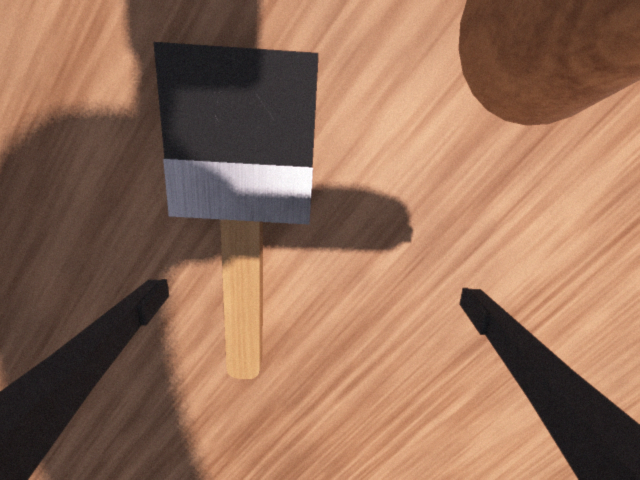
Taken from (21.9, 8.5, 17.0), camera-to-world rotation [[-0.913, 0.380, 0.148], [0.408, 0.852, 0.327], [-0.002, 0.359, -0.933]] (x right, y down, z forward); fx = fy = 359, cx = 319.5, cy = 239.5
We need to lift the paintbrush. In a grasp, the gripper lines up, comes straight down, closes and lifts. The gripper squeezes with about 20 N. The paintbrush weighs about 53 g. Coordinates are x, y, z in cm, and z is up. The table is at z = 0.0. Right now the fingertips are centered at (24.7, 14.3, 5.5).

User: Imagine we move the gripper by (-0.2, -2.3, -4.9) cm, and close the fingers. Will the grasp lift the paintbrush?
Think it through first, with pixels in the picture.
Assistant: Open fingertips: (187, 195) and (412, 202)
Their height above the table: 0.6 cm
Way in: a finger hits the paintbrush at (179, 206).
Answer: No.
